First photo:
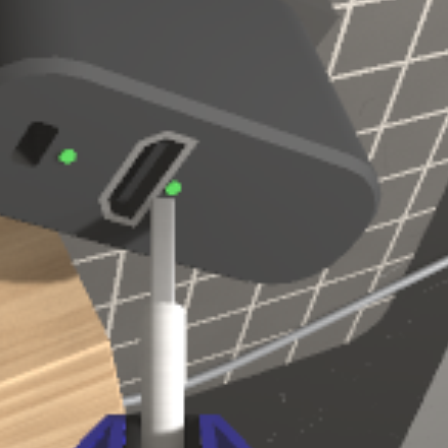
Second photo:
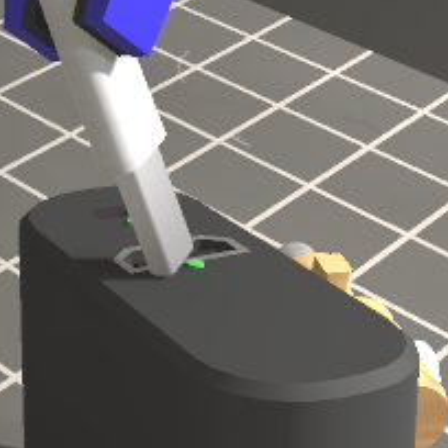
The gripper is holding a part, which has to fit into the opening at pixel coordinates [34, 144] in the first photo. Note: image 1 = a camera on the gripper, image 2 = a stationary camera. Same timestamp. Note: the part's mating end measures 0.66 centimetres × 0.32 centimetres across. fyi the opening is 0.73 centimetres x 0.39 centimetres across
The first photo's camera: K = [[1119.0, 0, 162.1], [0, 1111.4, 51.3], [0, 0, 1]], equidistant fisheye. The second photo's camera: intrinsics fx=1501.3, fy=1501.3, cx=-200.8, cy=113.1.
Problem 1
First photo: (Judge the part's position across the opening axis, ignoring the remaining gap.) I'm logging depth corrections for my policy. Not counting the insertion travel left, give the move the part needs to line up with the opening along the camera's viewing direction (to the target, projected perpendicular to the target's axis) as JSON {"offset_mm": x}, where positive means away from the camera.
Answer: {"offset_mm": -15}

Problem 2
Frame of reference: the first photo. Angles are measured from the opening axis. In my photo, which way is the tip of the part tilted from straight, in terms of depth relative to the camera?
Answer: Toward the camera

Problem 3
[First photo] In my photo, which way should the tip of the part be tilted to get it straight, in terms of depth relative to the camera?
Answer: Away from the camera

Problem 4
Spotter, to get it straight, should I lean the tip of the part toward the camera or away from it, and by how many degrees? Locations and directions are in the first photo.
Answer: Away from the camera, 16°

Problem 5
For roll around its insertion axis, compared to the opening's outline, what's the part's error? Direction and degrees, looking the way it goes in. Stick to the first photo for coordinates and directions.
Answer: Counterclockwise 32°

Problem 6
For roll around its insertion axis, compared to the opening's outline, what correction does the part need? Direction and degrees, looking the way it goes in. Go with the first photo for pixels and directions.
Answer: Clockwise 32°

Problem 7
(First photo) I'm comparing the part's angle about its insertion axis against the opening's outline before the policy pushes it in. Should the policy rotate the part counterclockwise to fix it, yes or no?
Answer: No.

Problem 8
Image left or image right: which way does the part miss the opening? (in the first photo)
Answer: Image right

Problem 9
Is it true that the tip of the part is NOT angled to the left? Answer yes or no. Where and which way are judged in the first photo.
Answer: yes

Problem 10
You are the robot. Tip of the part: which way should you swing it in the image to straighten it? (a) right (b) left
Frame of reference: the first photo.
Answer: b

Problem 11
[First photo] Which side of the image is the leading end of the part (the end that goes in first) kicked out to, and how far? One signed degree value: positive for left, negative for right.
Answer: -12°
